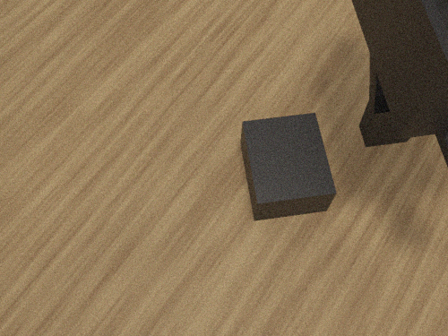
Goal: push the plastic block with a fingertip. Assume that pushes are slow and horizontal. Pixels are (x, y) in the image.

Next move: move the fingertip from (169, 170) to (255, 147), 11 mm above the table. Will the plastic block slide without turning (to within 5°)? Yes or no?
No

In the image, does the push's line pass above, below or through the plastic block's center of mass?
Above it

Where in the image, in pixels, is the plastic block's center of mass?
(284, 166)

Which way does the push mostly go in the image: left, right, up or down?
right
